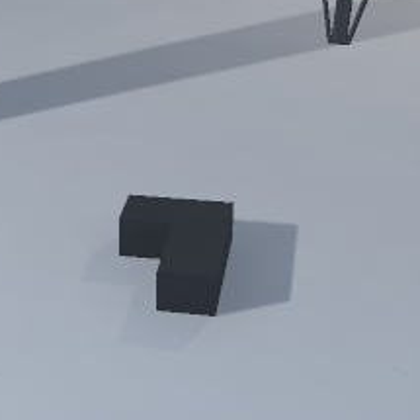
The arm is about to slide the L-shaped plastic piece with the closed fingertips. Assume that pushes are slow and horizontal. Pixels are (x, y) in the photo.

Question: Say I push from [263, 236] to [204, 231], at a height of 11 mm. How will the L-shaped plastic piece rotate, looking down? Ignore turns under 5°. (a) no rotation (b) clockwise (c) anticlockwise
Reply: c
